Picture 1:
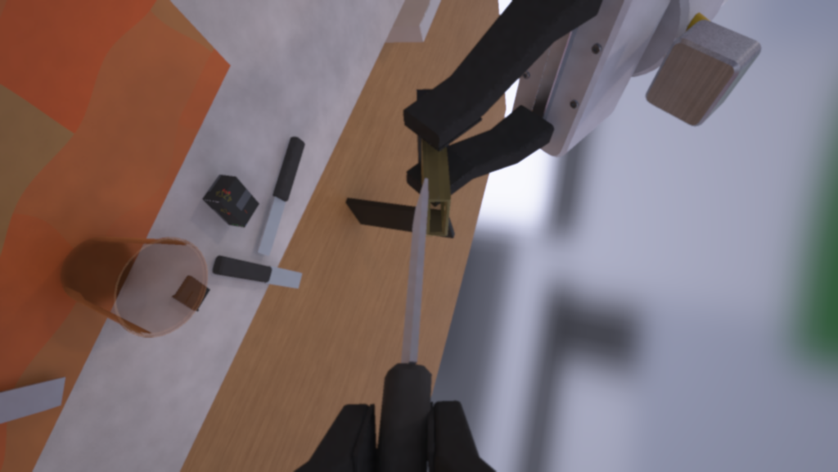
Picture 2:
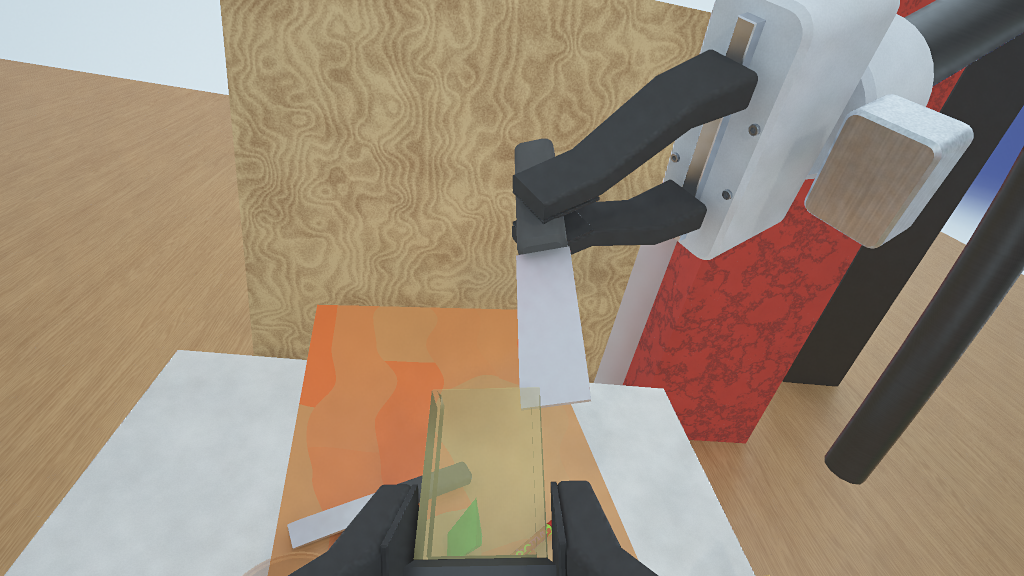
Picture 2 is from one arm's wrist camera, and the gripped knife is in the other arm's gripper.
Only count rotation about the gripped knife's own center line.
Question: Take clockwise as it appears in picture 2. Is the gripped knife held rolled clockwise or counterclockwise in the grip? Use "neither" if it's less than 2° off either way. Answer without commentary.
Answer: Counterclockwise

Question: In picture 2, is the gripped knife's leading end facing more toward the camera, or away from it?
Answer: Toward

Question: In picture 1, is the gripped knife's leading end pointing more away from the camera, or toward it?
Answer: Away

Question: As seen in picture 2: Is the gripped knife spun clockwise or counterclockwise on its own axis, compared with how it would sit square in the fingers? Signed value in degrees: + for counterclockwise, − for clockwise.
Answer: 13
